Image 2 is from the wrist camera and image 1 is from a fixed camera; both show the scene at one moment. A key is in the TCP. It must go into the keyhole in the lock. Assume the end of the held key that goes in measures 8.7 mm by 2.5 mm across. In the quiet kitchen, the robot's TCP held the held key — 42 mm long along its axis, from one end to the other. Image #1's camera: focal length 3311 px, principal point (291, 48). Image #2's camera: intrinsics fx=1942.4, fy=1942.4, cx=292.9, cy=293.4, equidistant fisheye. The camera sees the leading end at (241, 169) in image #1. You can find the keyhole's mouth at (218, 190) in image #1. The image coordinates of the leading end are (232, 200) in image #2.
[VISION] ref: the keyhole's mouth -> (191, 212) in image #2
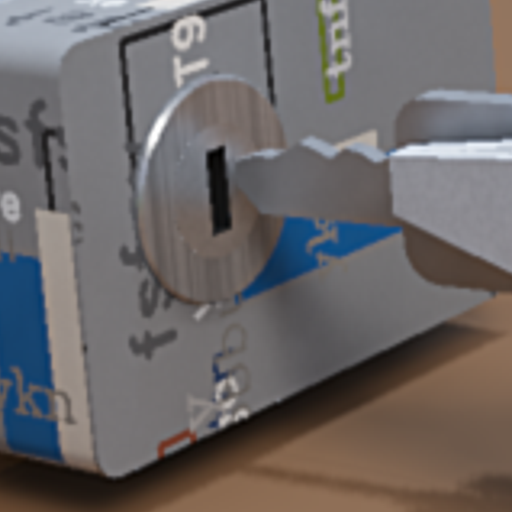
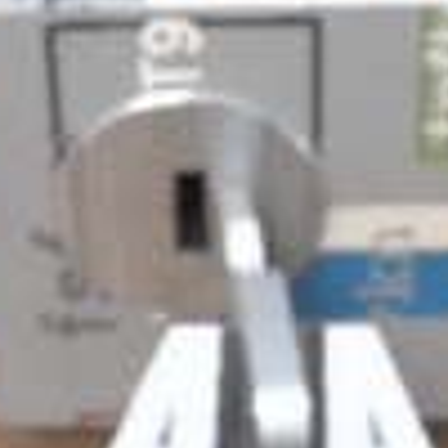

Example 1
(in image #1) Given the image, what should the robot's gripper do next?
Swing the key's back end 2° toward the bottom of the picture and 4° toward the viewer, pivoting on its leading end. Shift the key 2.6 mm toward the bottom of the picture and 3.1 mm toward the viewer. Then guide it straight in.
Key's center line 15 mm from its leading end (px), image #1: (355, 180)
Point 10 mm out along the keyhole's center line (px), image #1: (289, 201)
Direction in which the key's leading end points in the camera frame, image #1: [-0.82, -0.05, 0.57]
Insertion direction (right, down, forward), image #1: [-0.77, -0.08, 0.64]
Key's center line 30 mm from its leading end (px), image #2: (268, 418)
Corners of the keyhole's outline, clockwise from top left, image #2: (171, 169), (207, 168), (210, 253), (175, 254)
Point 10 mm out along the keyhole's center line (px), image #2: (189, 279)
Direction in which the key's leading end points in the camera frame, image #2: [-0.12, -0.60, 0.79]
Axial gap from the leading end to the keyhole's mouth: 0.3 mm
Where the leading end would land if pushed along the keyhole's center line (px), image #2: (232, 198)
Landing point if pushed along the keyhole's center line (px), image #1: (240, 169)

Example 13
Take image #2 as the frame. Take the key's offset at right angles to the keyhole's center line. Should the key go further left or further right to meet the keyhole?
left

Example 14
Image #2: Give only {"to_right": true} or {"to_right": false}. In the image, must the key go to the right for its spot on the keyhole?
{"to_right": false}
